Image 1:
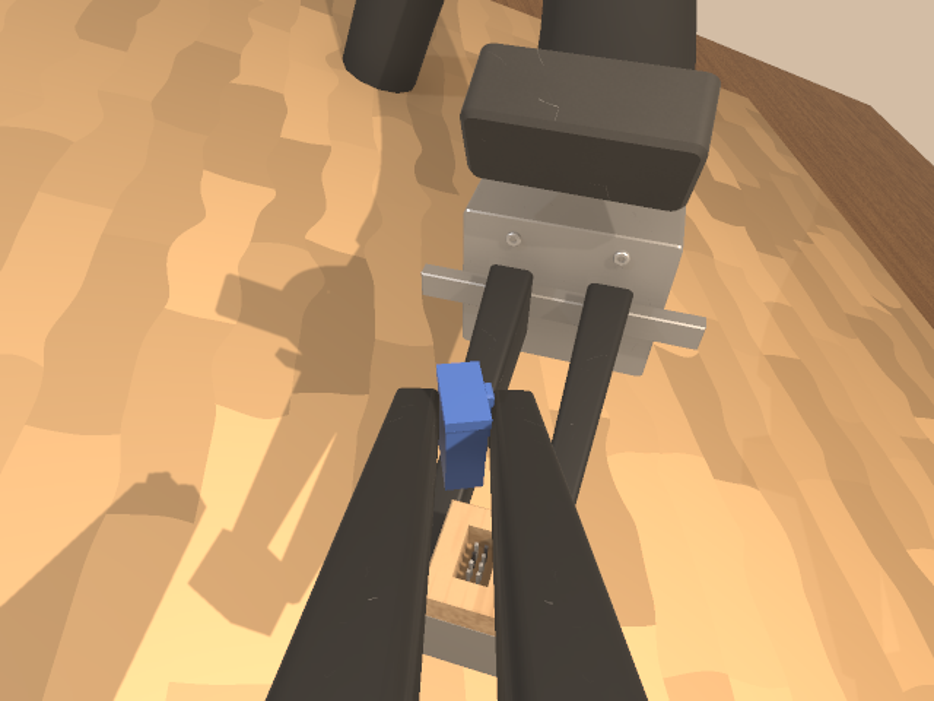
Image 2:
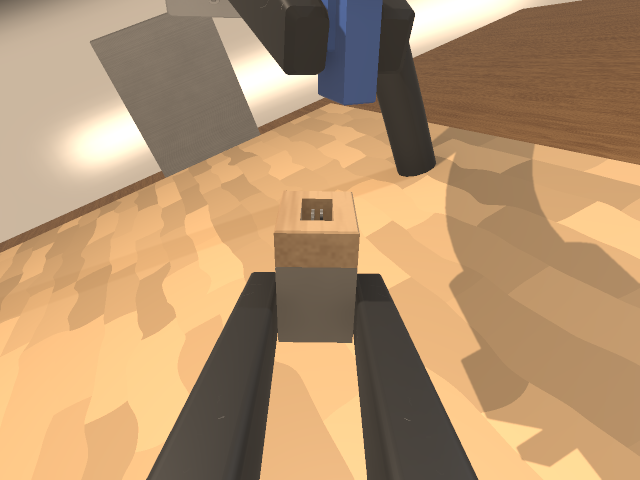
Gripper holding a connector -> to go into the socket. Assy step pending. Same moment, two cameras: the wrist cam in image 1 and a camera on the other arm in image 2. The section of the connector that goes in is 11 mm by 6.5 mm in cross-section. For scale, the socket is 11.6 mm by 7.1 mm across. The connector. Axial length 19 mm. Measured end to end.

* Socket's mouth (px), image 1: [477, 554]
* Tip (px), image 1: [459, 462]
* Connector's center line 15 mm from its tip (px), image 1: [462, 406]
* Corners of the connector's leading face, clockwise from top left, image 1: [437, 439], [473, 436], [483, 487], [445, 491]
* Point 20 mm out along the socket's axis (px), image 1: [482, 498]
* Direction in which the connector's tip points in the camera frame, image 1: [-0.03, 0.73, 0.69]
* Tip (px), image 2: [345, 98]
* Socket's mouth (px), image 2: [317, 209]
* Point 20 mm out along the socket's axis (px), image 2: [318, 117]
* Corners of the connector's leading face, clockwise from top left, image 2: [317, 95], [347, 92], [375, 103], [343, 105]
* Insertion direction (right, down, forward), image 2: [-0.02, 0.88, 0.48]
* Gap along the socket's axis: 24.3 mm
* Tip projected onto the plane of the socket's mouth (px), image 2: [340, 215]
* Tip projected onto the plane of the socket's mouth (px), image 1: [457, 534]
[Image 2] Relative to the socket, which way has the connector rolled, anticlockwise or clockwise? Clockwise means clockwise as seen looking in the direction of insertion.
Anticlockwise
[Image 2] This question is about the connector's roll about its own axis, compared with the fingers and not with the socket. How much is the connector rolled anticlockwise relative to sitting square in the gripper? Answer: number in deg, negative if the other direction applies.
+9
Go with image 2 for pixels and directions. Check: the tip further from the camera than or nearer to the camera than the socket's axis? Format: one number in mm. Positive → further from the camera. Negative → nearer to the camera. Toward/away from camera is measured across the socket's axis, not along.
-3.0
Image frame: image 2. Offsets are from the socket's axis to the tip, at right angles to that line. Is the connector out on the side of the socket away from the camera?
No
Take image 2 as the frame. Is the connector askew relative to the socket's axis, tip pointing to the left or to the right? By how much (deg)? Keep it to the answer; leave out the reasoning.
Right, 1°
